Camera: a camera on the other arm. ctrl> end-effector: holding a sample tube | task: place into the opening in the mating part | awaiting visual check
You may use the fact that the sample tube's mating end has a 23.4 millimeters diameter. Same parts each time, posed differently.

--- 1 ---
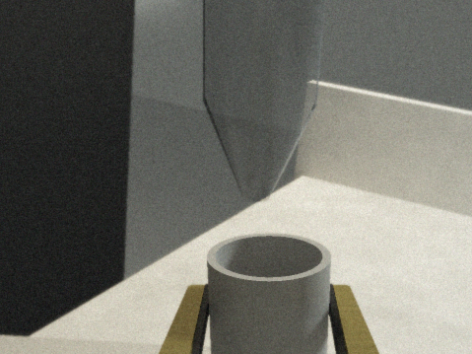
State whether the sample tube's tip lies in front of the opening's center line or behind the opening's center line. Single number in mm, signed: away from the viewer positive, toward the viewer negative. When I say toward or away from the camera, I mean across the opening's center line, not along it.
2
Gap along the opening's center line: 13 mm

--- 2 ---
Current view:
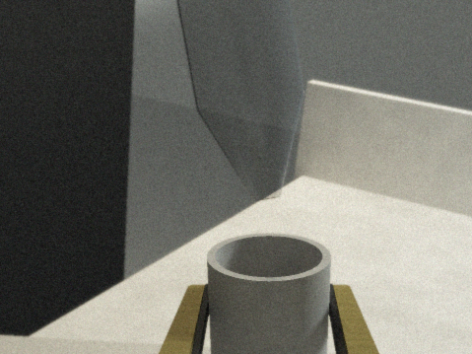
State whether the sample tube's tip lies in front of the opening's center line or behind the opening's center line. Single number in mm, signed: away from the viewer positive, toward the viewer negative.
2
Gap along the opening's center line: 12 mm

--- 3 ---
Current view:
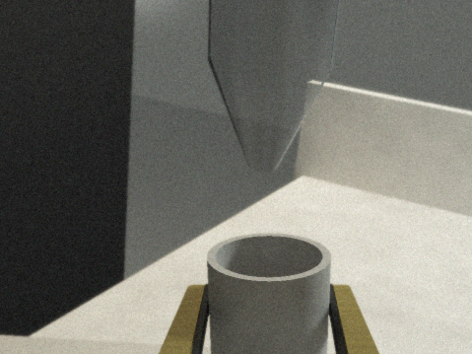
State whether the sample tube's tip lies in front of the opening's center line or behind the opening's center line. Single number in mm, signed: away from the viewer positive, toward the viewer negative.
-6
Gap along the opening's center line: 22 mm

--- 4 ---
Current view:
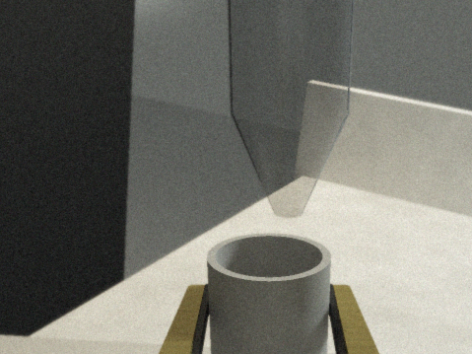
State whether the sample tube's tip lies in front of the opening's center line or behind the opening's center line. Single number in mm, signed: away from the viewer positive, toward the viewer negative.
-6
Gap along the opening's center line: 12 mm

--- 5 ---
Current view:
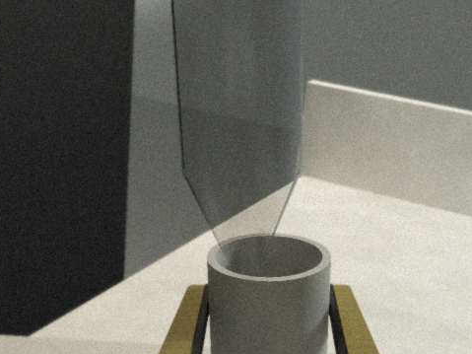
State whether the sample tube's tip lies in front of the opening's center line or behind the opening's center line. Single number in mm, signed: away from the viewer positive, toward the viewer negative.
-12
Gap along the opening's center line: 2 mm

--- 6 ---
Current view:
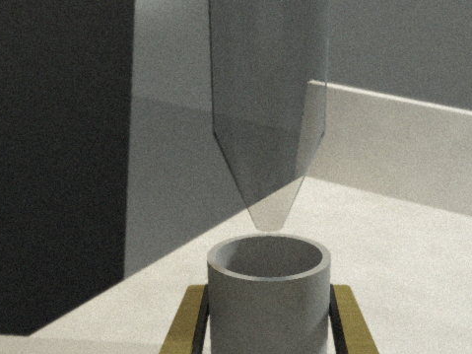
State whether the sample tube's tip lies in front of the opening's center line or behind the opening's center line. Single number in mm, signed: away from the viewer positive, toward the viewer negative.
0
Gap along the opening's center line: 7 mm

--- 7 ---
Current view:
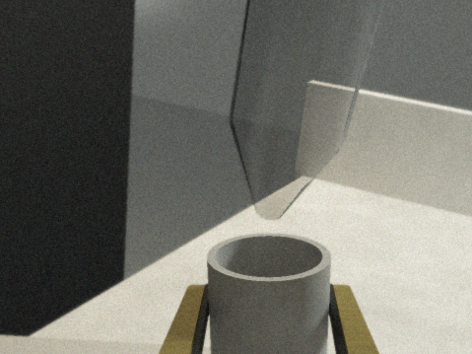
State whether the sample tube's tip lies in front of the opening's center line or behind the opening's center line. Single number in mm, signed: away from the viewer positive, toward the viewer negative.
0
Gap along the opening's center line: 10 mm

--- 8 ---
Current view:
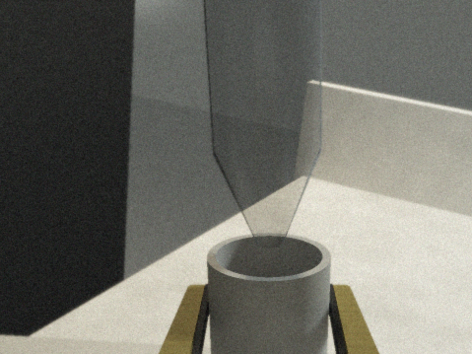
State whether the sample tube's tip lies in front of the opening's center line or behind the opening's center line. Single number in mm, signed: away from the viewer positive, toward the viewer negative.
2
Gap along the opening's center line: 2 mm
